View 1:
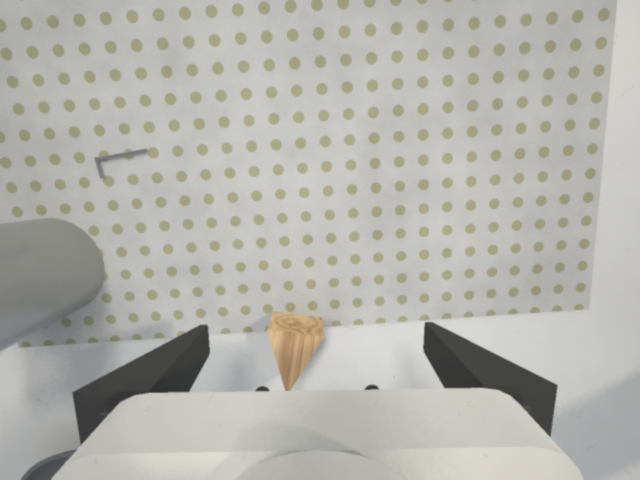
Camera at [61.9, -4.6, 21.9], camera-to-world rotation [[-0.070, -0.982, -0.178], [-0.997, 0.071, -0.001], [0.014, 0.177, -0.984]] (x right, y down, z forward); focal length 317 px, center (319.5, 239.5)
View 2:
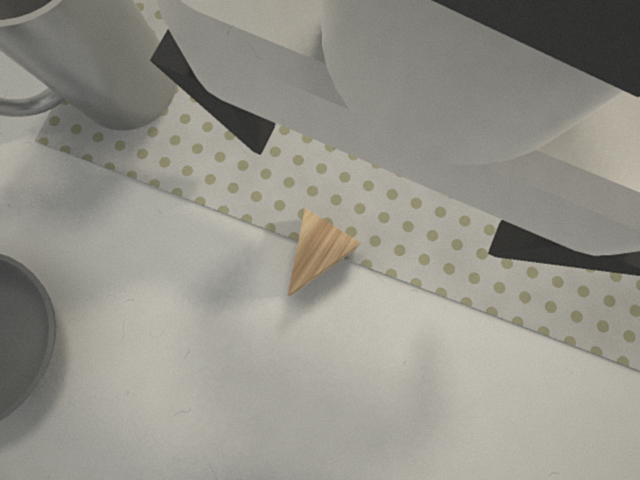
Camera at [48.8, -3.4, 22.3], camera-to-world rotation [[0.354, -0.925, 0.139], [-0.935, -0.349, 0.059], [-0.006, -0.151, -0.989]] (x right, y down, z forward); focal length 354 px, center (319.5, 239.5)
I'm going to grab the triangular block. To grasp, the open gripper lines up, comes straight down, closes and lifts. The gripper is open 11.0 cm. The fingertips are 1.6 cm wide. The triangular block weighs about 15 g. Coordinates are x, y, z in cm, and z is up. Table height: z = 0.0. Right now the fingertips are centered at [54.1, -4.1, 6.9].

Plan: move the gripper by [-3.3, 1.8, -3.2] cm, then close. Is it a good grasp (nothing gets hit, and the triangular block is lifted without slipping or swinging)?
No.

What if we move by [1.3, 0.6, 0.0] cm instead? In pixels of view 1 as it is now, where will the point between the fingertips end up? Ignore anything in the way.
[302, 314]

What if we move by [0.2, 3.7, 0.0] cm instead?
[244, 339]
